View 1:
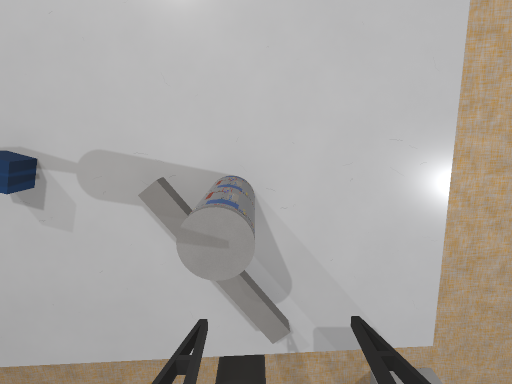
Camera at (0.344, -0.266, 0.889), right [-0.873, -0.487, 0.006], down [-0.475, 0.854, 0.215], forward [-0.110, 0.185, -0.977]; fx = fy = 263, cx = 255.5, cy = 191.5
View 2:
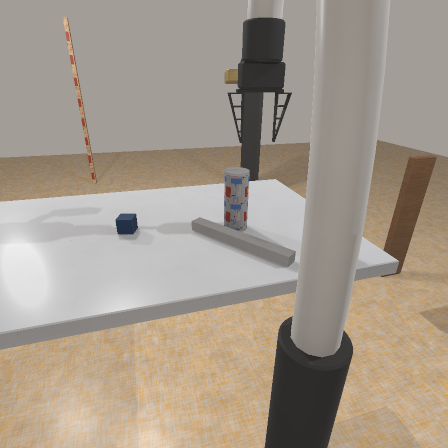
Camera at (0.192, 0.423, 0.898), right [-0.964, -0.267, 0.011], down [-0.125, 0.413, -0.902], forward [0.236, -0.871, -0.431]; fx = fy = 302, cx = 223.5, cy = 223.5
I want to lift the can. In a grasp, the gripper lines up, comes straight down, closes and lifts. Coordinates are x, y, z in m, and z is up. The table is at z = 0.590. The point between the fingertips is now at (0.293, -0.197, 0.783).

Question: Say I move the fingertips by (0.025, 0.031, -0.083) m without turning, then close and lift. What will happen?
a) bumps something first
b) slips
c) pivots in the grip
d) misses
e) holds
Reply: b
